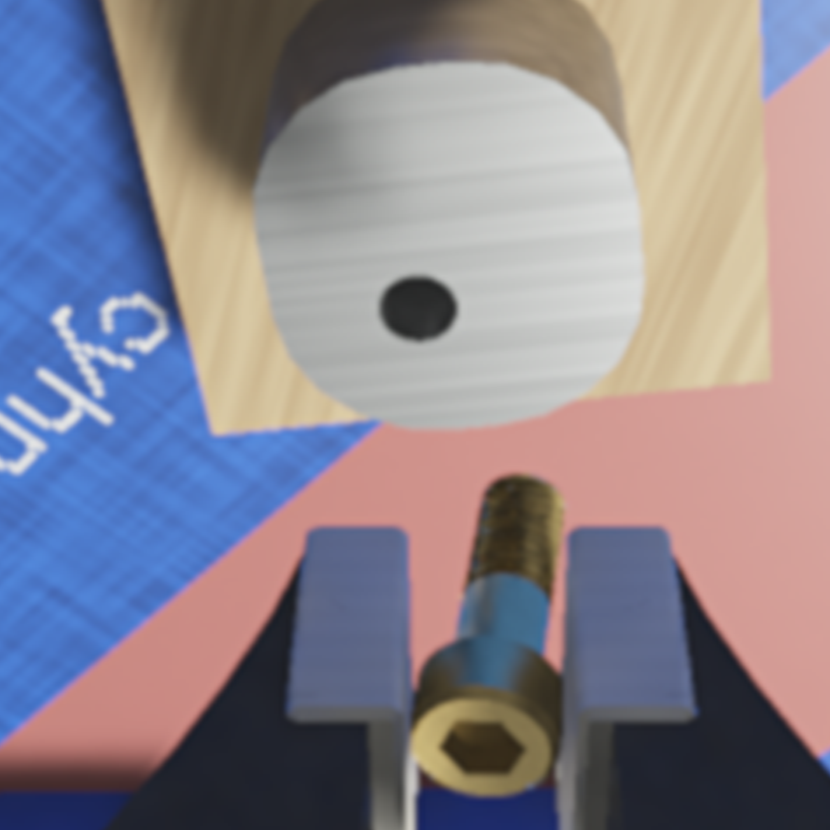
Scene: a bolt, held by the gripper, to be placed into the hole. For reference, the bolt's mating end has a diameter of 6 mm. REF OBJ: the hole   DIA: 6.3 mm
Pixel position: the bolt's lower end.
[523, 504]
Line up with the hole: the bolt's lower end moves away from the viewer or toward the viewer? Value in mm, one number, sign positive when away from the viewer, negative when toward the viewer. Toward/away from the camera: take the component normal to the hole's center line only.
-1
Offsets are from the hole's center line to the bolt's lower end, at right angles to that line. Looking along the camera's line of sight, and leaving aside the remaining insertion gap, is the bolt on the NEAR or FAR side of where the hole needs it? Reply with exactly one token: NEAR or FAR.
FAR
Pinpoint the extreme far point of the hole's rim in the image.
[419, 342]
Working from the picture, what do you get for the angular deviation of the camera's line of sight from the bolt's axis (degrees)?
40°
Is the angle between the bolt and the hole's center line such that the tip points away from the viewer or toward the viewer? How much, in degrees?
0°
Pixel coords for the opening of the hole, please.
[418, 309]
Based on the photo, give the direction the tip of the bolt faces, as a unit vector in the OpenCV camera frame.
[0.14, -0.63, 0.77]
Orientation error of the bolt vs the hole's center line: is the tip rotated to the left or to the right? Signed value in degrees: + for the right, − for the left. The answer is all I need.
+7
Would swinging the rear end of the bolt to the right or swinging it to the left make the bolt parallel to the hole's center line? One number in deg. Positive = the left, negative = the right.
-7
